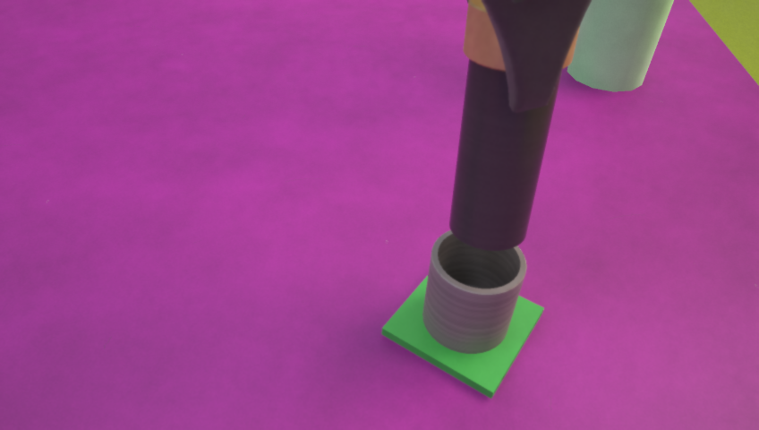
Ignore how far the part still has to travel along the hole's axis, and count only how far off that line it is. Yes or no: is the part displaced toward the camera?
No

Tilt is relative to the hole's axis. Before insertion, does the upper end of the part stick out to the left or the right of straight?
left

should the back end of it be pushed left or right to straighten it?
right

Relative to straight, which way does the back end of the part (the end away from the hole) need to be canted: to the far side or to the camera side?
Camera side

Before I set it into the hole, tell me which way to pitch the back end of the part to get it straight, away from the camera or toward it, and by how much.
Toward the camera by 6°
